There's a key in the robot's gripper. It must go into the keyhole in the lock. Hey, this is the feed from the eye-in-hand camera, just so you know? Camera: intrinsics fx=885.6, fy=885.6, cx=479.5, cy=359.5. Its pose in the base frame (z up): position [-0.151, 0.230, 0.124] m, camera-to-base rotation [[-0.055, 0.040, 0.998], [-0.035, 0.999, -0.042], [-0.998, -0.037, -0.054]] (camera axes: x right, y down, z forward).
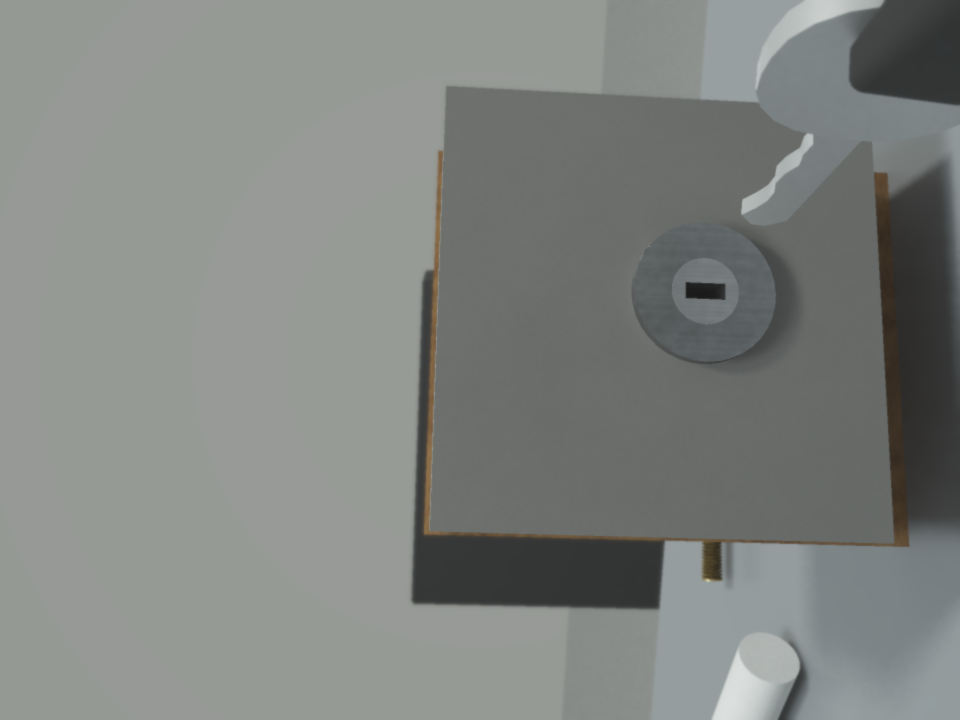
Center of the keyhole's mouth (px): [705, 291]
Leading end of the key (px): [758, 217]
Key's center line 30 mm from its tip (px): [832, 128]
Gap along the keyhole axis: 30 mm
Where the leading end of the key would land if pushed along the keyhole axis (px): [702, 267]
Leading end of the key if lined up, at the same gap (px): [761, 245]
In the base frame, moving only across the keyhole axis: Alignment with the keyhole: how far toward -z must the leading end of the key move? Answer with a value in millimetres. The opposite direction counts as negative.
0
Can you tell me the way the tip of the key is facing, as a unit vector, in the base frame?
[0.98, 0.19, -0.04]
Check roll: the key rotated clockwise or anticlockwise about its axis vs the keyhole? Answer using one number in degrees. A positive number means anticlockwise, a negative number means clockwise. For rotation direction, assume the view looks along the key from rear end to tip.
-6
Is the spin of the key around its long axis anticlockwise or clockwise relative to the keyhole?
Clockwise
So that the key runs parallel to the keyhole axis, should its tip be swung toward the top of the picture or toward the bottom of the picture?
Up
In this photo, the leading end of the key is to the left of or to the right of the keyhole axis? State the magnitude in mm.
0 mm
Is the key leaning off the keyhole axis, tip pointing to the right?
Yes
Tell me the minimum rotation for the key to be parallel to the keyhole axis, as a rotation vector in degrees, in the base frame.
[0, -2, -3]
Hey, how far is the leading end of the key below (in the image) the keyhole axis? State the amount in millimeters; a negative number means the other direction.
-5
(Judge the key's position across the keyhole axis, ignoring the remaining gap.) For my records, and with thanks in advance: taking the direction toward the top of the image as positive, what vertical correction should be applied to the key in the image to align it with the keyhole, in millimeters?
-5 mm
